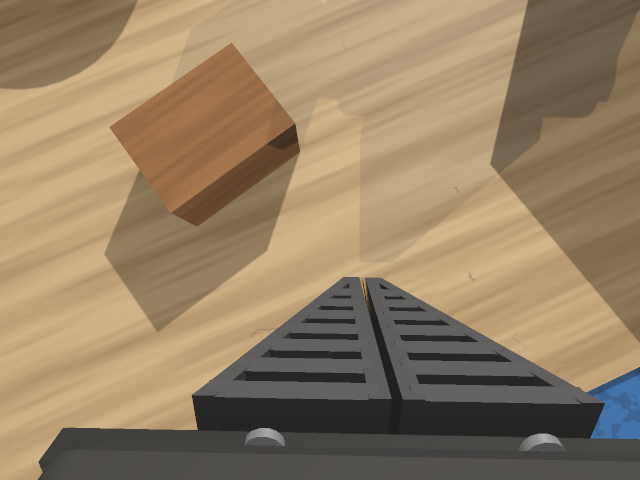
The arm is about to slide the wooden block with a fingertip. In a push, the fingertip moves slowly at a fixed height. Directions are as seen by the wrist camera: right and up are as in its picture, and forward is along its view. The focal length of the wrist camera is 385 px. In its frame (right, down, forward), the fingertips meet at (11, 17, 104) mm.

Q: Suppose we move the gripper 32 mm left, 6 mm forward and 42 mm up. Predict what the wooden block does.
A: It slides, and turns counterclockwise by about 15° (seen from above).

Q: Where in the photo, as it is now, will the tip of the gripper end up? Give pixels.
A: (246, 150)

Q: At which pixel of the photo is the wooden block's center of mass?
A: (213, 140)
